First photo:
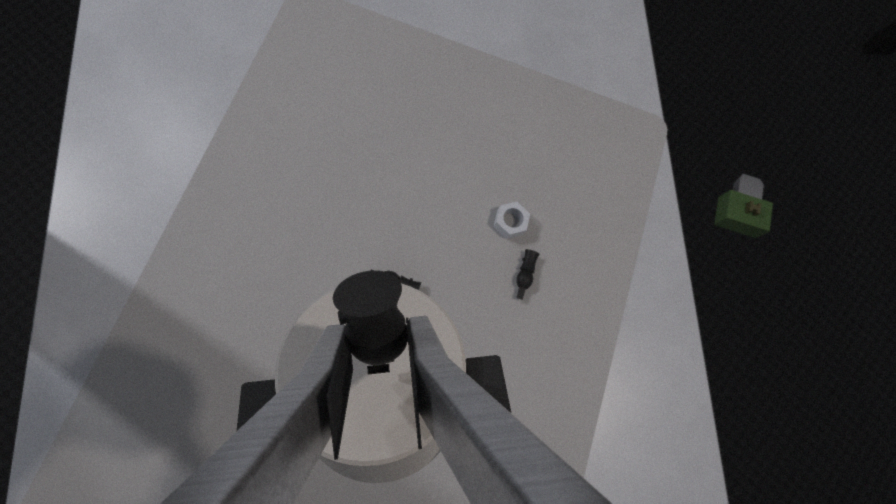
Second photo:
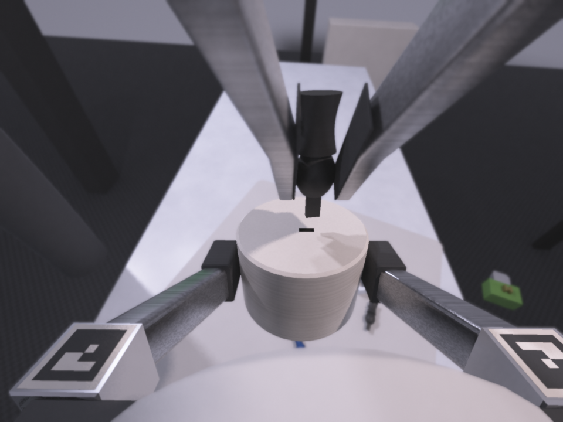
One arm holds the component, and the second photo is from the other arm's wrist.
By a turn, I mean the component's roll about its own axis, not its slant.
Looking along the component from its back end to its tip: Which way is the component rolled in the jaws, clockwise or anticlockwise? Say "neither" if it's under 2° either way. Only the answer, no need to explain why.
anticlockwise
